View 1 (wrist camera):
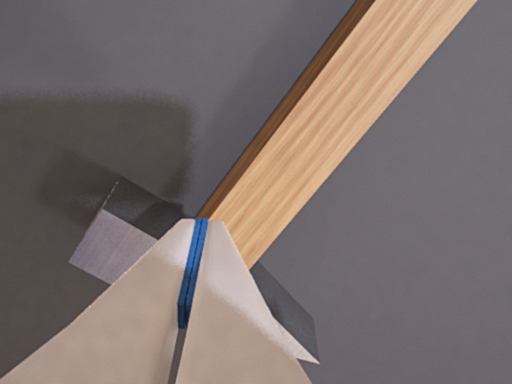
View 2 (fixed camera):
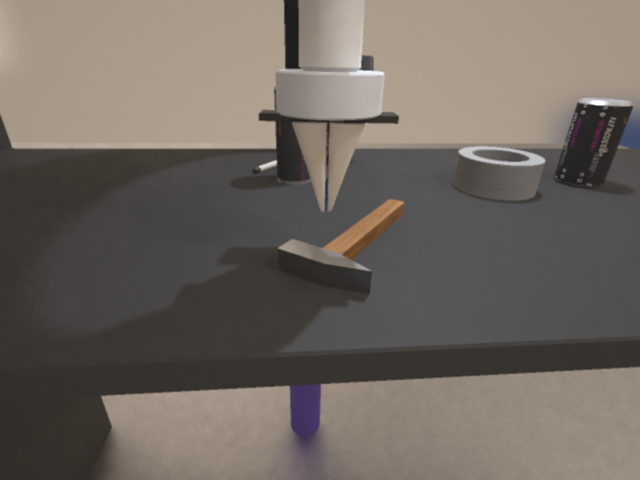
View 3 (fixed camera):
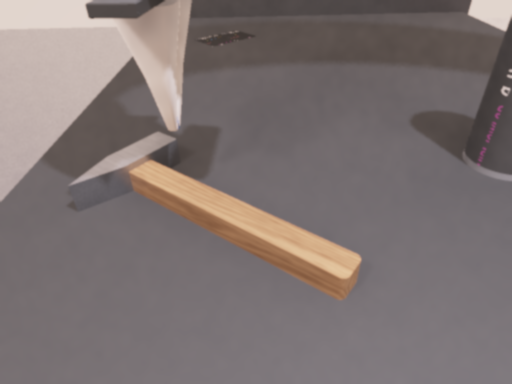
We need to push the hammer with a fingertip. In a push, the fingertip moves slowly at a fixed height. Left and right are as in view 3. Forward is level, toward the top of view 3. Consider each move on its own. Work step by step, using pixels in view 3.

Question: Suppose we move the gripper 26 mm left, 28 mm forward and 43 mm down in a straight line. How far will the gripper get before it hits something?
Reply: Path of the gripper's tip: (174, 128) to (155, 161)
Height above the table: 46 mm to 3 mm
After 32 mm, a finger hits the hammer at (160, 147).
Answer: About 32 mm

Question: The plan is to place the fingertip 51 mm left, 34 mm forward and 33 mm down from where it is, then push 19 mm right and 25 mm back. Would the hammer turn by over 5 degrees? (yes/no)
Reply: Center of mass: (144, 170)
Path: (123, 148) to (139, 164)
The line of the push goes through the center of mass.
That leaves almost no lever to turn it.
Answer: no

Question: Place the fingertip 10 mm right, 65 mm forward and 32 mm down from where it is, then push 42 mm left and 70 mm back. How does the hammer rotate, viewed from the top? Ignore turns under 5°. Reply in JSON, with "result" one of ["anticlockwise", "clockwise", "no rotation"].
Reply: Center of mass: (144, 170)
Path: (205, 127) to (134, 173)
Looking along the push, its line passes 1 mm left of the center of mass.
That leaves almost no lever to turn it.
Answer: {"result": "no rotation"}

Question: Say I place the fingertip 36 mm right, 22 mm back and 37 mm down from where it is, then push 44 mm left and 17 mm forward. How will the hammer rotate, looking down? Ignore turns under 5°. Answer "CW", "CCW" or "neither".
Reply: Center of mass: (144, 170)
Path: (230, 192) to (169, 178)
The line of the push goes through the center of mass.
The fingertip meets that side 74° from head-on, so it slides along it, and the force ends up left of the center of mass.
That turns it clockwise.
Answer: CW

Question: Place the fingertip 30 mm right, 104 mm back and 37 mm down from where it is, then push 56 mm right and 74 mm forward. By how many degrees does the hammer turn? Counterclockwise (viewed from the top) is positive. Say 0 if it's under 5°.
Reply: Center of mass: (144, 170)
Path: (210, 291) to (307, 197)
Looking along the push, its line passes 111 mm right of the center of mass.
Pushing on the right turns it counterclockwise.
Answer: 28
